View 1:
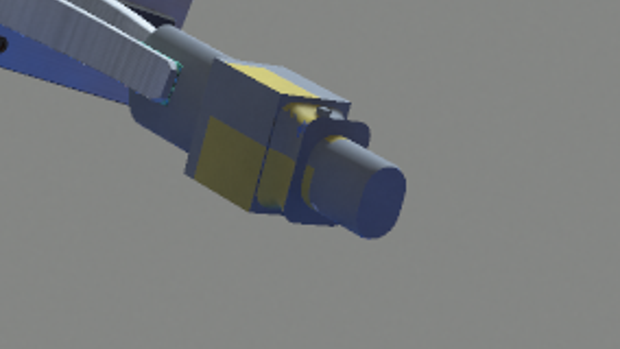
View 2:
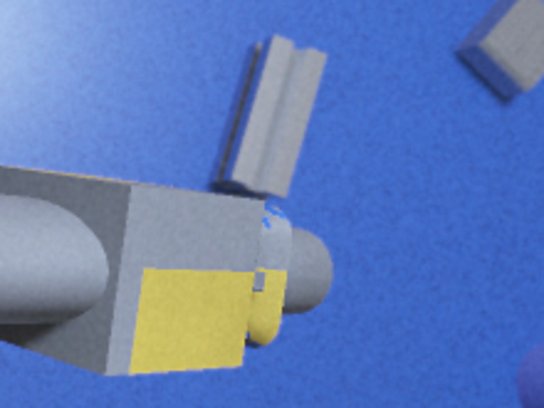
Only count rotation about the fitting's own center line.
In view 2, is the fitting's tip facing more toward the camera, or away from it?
away
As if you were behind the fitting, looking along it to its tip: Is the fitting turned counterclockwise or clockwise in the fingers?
clockwise
